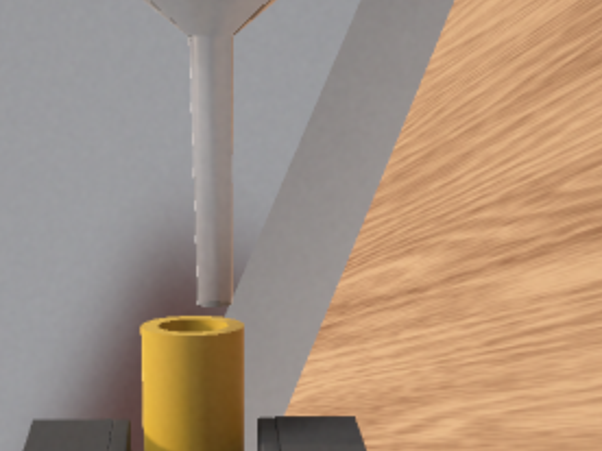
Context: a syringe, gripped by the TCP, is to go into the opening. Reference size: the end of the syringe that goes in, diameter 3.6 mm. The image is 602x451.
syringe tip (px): x=214, y=304
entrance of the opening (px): x=192, y=325
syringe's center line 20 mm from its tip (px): x=211, y=58
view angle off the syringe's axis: 80°
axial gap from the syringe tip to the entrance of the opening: 2 mm
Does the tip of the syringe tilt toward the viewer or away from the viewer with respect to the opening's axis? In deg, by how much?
away, 1°
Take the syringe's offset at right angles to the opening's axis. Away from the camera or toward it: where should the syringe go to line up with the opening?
Away from it
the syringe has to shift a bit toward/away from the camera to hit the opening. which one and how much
away, 2 mm
